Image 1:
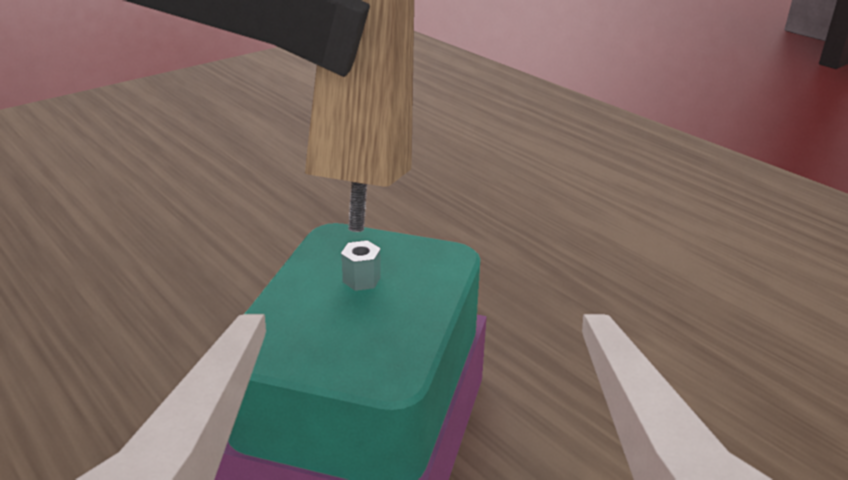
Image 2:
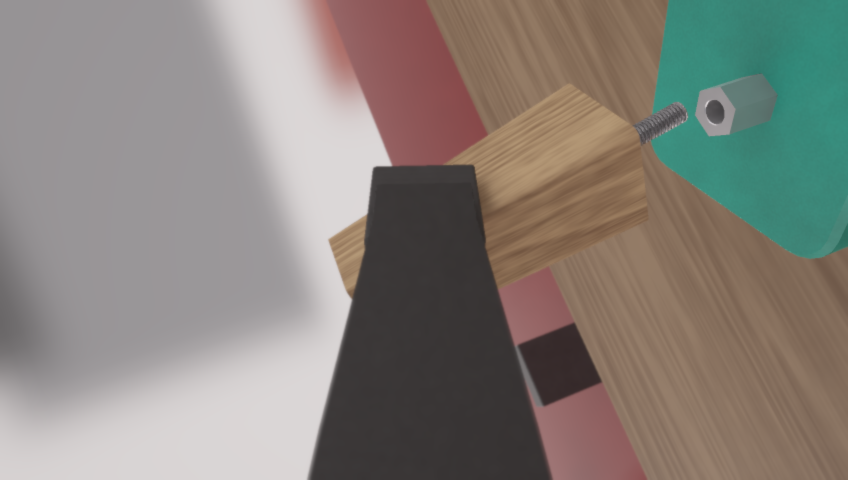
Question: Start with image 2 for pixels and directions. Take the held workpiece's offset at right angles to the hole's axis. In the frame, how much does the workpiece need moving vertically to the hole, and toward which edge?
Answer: 3.0 mm, toward the bottom edge
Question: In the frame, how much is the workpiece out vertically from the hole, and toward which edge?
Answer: 3.0 mm, toward the top edge
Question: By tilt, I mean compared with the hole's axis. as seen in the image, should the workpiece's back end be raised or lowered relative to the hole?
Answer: it should be raised.
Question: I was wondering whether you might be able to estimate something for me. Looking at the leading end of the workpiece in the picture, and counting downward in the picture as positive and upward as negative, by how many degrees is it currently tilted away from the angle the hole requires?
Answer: -10°
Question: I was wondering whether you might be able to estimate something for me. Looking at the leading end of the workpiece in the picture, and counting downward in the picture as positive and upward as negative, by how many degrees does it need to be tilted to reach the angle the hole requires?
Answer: +10°
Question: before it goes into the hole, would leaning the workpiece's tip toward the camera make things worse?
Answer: yes
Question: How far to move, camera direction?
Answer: 2.3 mm away from the camera.
